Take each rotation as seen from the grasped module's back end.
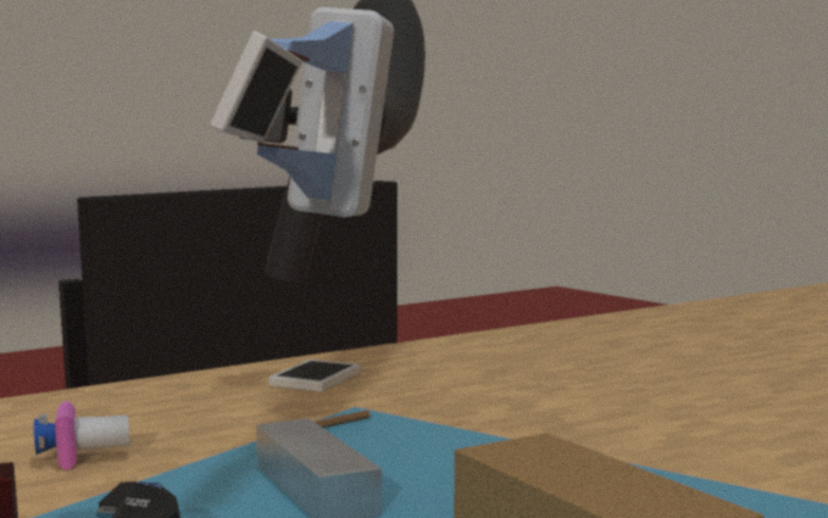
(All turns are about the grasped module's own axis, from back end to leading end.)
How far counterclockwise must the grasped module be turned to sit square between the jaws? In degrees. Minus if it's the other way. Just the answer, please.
-19
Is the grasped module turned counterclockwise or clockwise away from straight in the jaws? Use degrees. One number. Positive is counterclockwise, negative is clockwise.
19
